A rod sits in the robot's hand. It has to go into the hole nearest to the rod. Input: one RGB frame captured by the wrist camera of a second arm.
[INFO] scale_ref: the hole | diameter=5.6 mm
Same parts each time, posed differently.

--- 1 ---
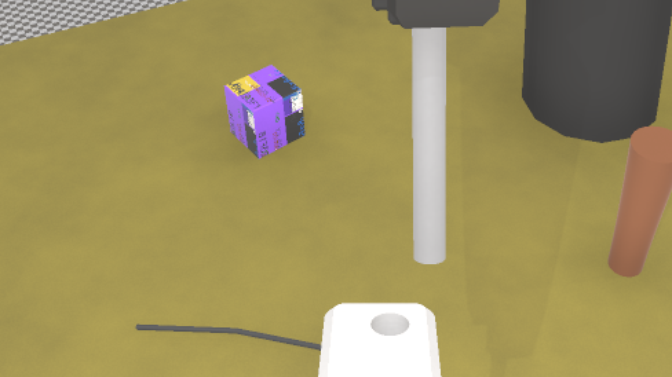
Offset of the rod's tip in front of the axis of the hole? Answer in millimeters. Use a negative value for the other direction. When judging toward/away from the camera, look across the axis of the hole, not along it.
-1
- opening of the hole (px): (390, 324)
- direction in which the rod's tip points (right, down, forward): [0.02, 0.97, 0.25]

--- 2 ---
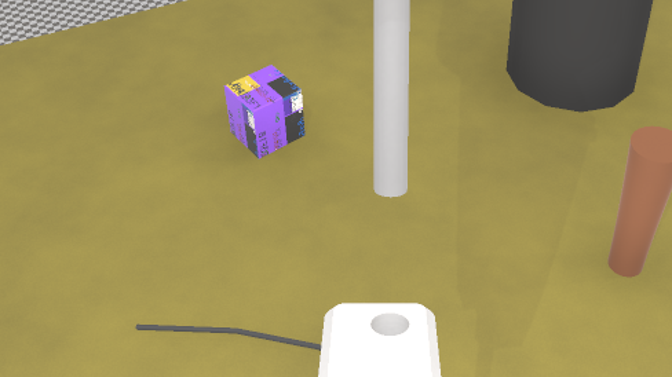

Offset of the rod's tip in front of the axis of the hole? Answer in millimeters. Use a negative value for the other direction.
0
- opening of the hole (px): (390, 324)
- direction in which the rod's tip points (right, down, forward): [0.00, 0.93, 0.37]

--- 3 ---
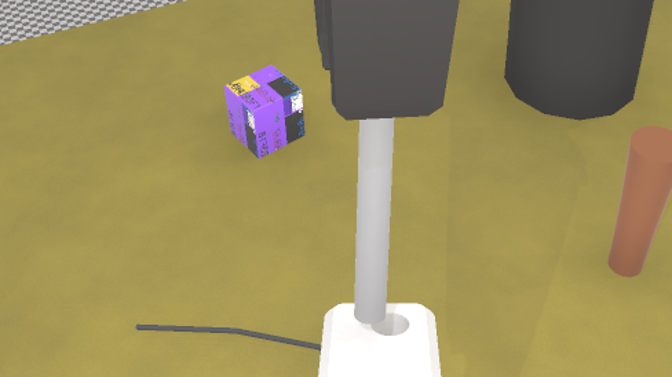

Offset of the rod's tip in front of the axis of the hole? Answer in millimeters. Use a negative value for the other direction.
2
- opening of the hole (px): (390, 324)
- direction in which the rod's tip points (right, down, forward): [-0.03, 0.93, 0.35]

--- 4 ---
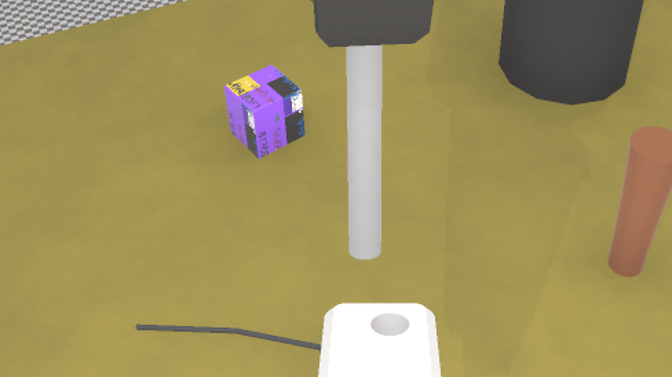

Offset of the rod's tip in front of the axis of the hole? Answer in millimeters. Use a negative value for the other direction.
0
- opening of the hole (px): (390, 324)
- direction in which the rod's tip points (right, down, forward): [0.00, 0.91, 0.41]

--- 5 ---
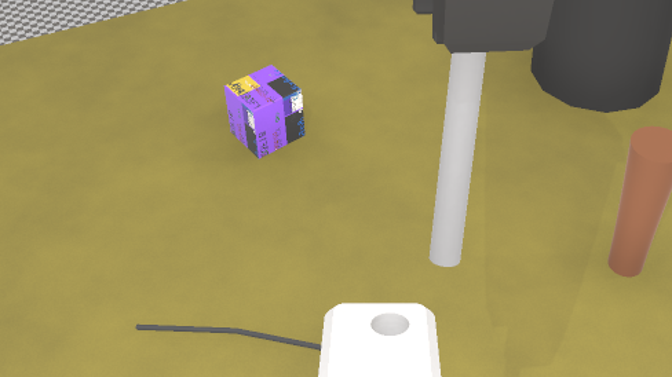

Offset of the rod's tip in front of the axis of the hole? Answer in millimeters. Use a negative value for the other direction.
-3
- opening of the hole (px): (390, 324)
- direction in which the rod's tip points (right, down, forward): [-0.08, 0.94, 0.33]

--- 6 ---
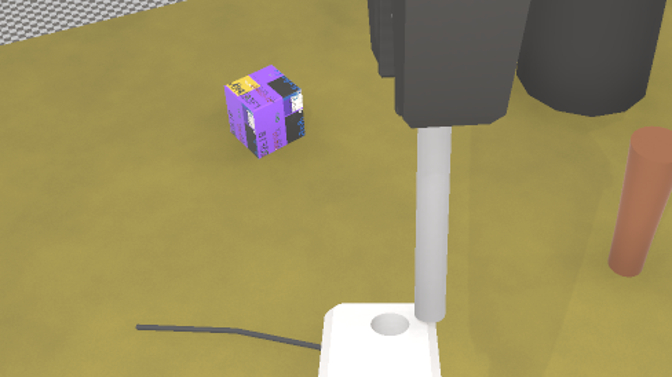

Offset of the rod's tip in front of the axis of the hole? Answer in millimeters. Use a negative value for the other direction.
-1
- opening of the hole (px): (390, 324)
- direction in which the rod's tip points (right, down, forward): [0.00, 0.93, 0.37]

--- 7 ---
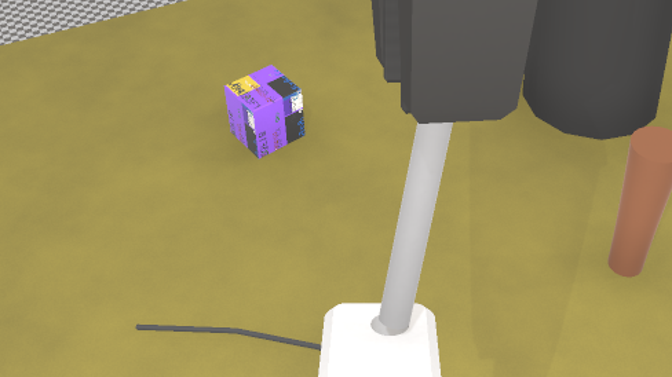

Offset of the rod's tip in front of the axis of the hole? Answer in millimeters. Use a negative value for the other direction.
2
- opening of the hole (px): (390, 324)
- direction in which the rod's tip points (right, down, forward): [-0.17, 0.93, 0.34]

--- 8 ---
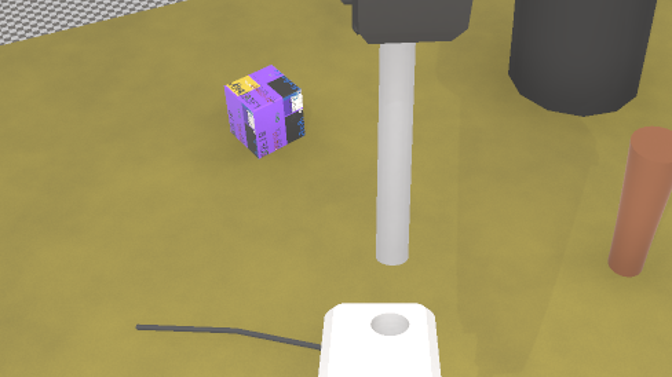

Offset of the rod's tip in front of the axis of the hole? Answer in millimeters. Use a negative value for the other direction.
1
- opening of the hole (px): (390, 324)
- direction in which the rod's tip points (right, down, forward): [-0.02, 0.93, 0.37]
